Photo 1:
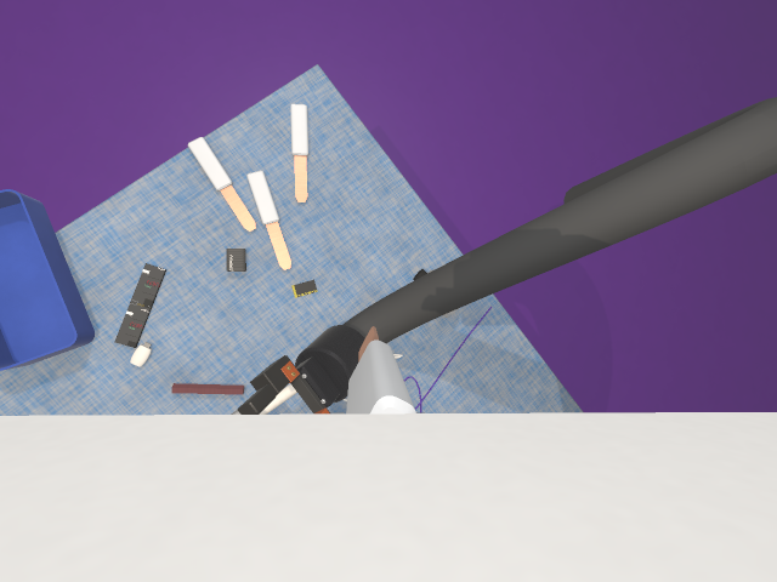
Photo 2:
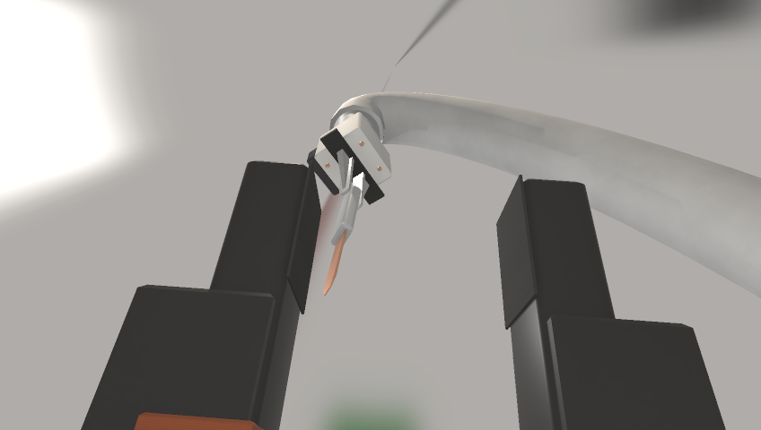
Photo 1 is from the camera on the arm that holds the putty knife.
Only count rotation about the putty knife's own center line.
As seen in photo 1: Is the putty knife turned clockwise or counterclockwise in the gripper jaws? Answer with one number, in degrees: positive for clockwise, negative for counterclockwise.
+28
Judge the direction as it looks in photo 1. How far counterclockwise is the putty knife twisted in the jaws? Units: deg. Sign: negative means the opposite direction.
-28
